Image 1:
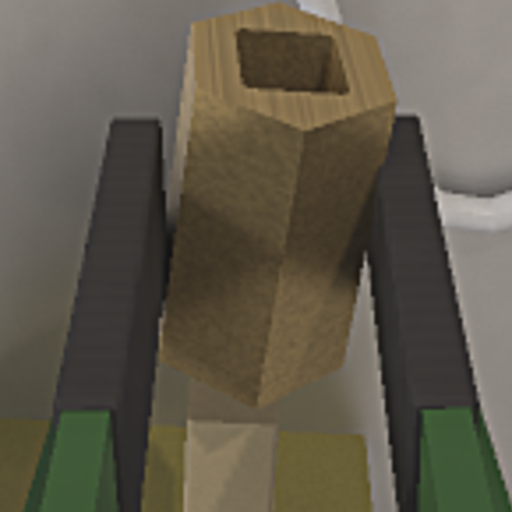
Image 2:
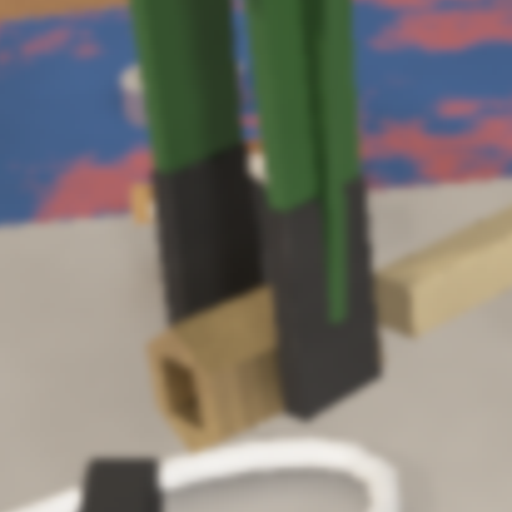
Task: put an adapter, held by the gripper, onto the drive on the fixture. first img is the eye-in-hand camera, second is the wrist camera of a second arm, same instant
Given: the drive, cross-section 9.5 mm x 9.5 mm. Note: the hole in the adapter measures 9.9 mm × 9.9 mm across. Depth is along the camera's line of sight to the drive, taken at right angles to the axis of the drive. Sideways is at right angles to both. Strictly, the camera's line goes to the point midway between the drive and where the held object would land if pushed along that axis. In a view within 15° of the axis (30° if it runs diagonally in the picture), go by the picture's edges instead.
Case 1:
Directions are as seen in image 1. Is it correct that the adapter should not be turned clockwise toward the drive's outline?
No
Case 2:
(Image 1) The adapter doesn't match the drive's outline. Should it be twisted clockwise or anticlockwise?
clockwise
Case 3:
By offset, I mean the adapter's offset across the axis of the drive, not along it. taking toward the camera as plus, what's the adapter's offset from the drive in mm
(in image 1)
+1.0 mm
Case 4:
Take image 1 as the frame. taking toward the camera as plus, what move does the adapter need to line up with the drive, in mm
-1.0 mm
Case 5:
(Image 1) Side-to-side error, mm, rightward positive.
0.9 mm
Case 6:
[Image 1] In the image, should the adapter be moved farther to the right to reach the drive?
No
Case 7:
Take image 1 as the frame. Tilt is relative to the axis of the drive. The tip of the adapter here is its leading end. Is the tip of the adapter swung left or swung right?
It's swung left.
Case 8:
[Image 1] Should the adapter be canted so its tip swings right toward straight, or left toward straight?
Right
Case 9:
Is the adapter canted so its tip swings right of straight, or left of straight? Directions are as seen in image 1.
Left
